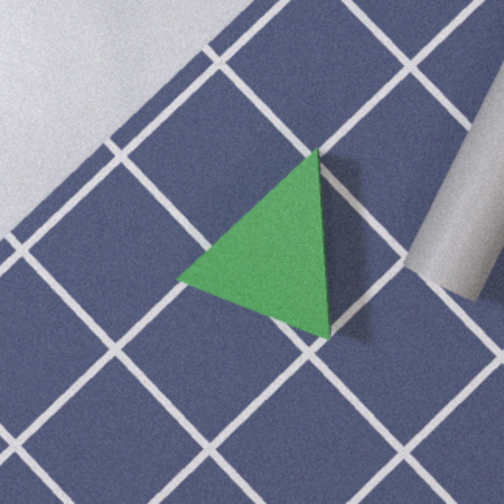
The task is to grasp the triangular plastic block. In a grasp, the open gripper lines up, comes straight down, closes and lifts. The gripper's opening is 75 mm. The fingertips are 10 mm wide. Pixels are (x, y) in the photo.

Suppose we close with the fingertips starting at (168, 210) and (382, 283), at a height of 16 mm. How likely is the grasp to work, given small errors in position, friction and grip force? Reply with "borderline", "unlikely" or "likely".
borderline
